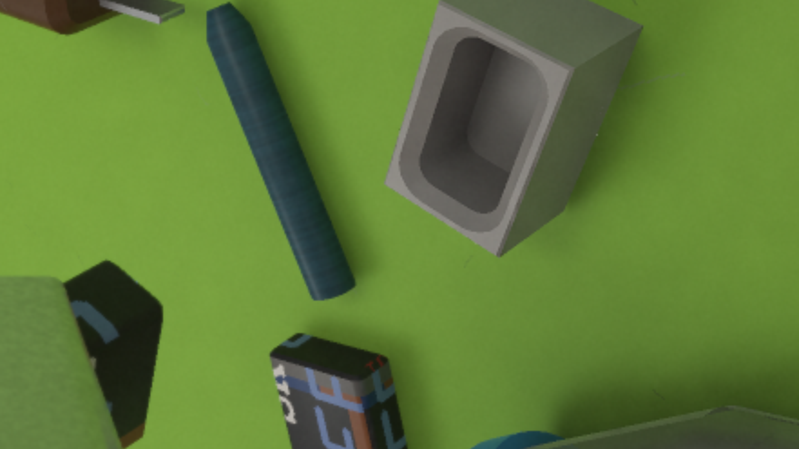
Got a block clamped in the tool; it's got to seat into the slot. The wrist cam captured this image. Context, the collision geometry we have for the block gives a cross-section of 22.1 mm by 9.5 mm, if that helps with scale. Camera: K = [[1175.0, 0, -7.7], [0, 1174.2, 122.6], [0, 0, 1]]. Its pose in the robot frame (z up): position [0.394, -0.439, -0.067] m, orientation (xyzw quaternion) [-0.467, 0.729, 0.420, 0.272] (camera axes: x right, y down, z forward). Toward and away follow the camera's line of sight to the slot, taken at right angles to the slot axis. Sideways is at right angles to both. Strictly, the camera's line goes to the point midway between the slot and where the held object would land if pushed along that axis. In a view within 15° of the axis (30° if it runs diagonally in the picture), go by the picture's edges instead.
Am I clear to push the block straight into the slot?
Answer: Yes. It's lined up and straight, so slide it straight in.
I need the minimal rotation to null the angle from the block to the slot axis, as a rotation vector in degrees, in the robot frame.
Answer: [0, -1, 0]
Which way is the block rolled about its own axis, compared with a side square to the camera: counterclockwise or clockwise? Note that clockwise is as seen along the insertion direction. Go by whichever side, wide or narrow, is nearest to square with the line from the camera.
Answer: counterclockwise
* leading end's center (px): (127, 348)
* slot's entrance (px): (468, 132)
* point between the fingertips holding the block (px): (3, 380)
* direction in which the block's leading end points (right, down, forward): [0.79, -0.35, 0.50]
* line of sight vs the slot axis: 41°
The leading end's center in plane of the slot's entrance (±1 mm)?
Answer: no
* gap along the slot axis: 63.0 mm
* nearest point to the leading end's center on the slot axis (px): (128, 342)
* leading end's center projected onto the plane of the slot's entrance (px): (466, 138)
